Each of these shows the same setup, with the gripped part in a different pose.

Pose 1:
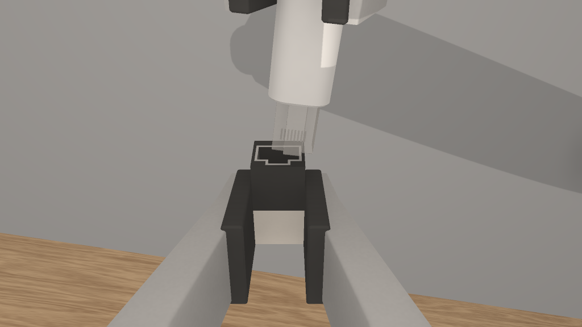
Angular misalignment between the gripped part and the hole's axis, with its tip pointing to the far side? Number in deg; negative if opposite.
-4

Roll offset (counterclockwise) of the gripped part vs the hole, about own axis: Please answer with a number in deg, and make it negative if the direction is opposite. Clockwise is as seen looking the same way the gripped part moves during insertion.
-1

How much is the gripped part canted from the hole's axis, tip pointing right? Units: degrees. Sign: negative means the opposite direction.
-7
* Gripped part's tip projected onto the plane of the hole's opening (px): [292, 158]

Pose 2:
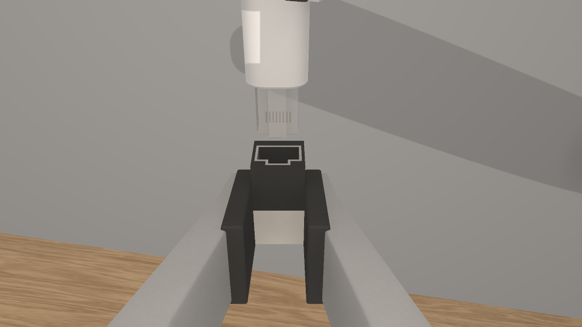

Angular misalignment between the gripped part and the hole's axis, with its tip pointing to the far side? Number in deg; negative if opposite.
0

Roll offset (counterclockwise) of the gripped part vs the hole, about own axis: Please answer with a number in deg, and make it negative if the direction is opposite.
0

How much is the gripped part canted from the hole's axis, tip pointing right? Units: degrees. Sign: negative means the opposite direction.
0
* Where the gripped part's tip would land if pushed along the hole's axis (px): [278, 152]

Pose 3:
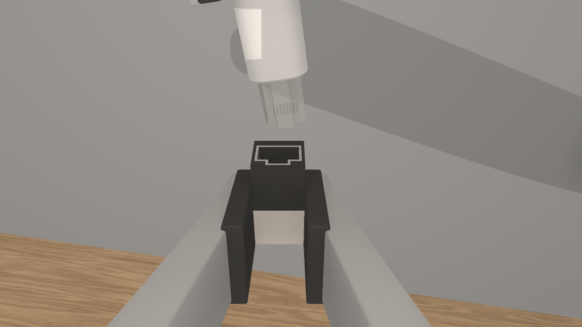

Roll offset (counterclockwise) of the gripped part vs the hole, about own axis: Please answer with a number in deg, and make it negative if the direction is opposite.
0

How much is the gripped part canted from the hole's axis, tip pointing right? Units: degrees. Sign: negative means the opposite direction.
8
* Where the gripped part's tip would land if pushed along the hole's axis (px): [286, 144]

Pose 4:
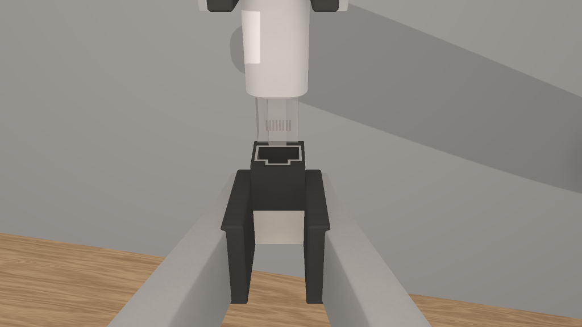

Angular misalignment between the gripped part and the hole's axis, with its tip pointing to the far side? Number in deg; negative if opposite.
0

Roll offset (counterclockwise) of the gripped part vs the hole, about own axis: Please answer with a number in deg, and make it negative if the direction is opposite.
0

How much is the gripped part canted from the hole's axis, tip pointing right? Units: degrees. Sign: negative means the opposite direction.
0
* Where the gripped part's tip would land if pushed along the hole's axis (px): [278, 153]

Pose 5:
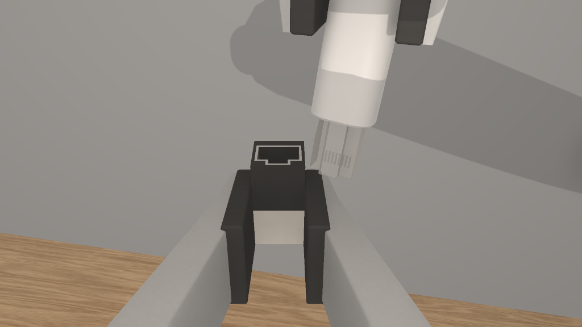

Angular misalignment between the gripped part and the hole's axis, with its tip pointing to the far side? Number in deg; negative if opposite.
-10

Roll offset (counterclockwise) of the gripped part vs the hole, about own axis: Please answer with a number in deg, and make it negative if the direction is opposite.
-22

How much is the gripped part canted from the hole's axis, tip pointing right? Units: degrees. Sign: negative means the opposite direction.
-8
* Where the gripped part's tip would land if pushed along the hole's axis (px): [332, 173]

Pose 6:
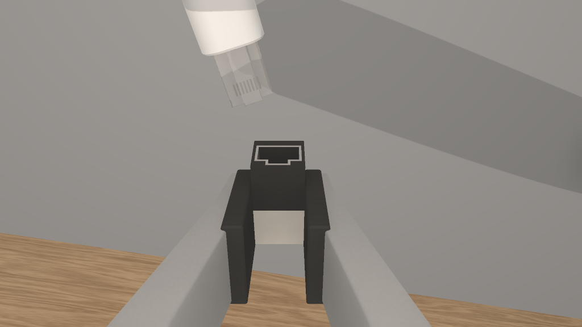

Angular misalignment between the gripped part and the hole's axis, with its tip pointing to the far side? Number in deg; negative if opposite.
-3

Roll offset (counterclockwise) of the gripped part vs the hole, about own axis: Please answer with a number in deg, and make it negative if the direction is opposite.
14

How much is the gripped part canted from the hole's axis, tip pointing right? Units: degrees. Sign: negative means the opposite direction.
15
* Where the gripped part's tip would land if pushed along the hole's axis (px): [254, 153]

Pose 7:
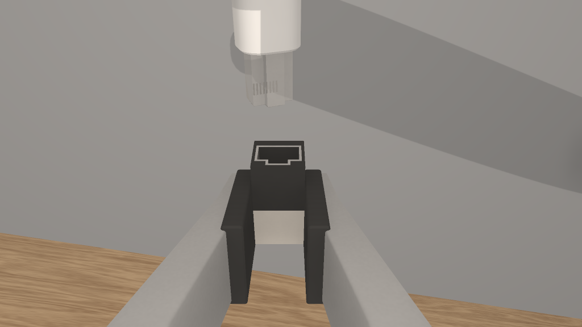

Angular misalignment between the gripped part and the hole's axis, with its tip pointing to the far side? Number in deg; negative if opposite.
0

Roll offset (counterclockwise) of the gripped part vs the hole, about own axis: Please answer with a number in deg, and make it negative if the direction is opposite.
22

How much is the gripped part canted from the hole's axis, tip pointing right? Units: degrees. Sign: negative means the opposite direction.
0
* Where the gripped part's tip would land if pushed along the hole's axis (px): [271, 147]

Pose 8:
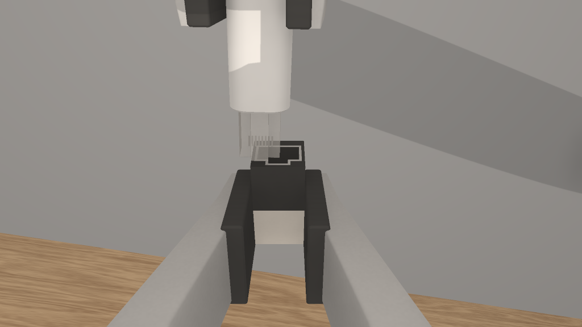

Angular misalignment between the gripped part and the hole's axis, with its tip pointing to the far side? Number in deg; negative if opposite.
-4

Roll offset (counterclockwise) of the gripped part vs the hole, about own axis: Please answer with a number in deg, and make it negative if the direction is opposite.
1

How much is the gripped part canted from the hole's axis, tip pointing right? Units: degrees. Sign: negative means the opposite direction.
-2
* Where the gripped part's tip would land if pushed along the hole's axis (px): [260, 154]
